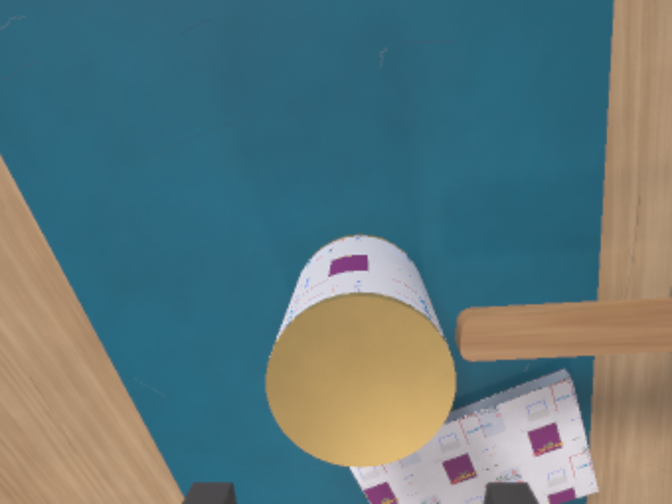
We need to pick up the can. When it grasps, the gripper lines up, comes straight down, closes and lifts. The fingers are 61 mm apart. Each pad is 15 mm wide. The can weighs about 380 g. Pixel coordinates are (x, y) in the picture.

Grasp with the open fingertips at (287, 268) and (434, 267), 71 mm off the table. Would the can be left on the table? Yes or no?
Yes
